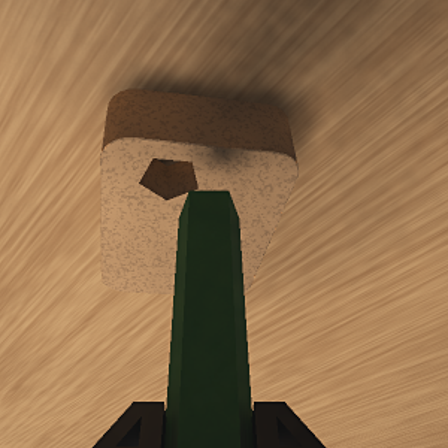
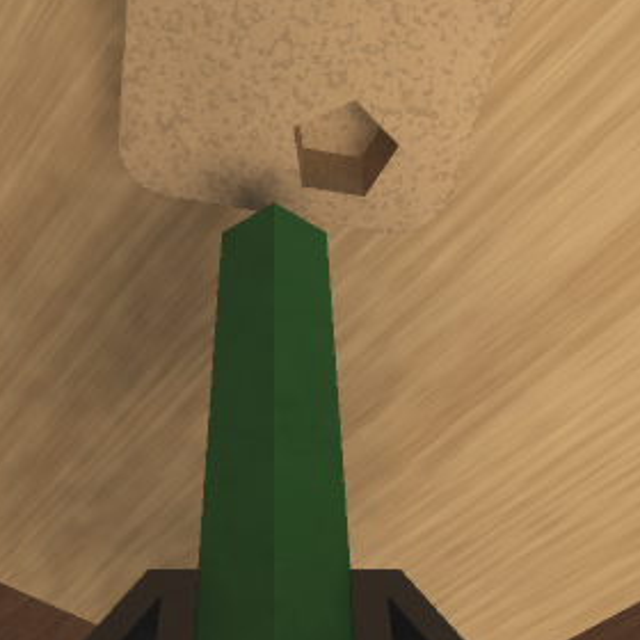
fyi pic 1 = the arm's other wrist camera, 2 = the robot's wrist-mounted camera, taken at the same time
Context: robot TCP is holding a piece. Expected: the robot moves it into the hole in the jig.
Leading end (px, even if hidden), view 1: (209, 208)
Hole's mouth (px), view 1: (169, 179)
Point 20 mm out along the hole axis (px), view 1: (169, 234)
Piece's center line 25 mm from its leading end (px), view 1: (209, 284)
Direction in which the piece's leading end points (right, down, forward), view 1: [0.00, -0.70, 0.72]
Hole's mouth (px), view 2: (342, 152)
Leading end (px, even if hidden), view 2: (274, 241)
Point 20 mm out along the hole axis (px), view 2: (346, 215)
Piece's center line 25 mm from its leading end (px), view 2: (274, 369)
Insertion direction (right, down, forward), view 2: [0.04, -0.59, 0.81]
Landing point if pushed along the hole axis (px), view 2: (278, 186)
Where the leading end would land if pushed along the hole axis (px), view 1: (206, 161)
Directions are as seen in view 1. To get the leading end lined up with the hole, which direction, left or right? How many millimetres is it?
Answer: Left, 10 mm
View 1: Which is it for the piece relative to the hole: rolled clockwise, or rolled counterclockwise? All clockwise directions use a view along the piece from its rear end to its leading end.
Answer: Counterclockwise
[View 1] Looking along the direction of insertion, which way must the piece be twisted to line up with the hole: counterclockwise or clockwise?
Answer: clockwise
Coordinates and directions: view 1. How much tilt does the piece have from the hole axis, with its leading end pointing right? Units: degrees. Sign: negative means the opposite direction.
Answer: 2.4
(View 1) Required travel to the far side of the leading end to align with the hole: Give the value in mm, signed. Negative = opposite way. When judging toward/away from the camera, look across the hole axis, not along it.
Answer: 7
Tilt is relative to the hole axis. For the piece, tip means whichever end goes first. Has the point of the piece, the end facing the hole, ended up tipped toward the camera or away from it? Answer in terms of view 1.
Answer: Away from it
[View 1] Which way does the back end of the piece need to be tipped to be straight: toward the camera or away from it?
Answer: The back end needs to be tipped away from the camera.
